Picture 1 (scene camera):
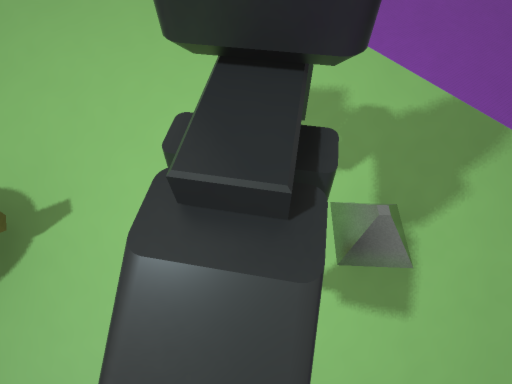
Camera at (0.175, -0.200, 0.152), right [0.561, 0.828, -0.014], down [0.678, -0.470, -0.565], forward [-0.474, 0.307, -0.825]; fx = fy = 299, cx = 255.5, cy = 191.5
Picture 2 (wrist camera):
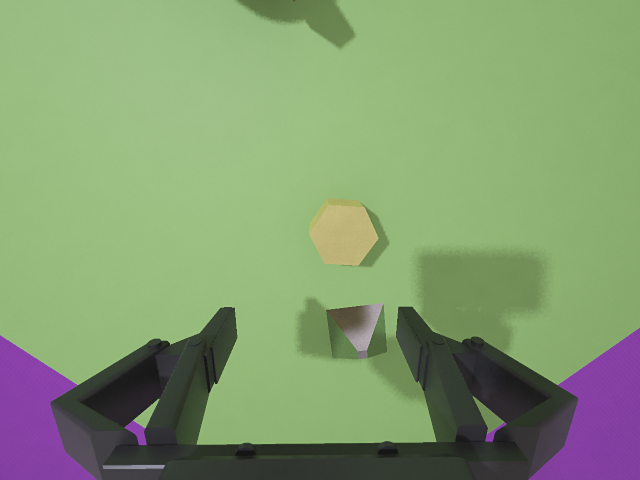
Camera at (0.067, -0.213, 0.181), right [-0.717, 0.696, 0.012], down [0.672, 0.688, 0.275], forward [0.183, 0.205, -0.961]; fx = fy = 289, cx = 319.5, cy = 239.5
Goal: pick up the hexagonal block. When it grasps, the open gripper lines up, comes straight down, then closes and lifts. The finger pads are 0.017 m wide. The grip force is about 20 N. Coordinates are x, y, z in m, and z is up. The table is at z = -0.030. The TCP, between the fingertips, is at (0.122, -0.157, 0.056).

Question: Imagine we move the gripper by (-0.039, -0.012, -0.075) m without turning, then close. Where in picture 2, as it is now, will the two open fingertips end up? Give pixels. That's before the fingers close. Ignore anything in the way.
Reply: (288, 220) and (399, 220)

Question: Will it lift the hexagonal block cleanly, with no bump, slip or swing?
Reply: Yes.

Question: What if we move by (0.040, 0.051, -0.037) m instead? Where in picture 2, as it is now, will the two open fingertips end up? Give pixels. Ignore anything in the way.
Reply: (268, 377) and (384, 376)

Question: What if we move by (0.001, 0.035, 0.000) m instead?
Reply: (286, 365) and (438, 364)

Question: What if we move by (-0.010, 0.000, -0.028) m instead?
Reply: (260, 285) and (397, 284)

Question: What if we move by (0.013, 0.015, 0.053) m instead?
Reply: (201, 460) and (437, 458)

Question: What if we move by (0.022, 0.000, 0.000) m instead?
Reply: (206, 350) and (362, 349)

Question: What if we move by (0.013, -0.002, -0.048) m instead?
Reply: (240, 292) and (360, 292)

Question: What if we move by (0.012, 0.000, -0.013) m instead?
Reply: (228, 322) and (374, 321)
